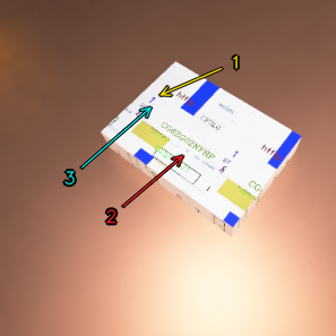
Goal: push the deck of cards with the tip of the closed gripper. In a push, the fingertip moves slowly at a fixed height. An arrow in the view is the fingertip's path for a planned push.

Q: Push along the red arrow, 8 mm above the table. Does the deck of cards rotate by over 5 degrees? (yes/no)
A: no
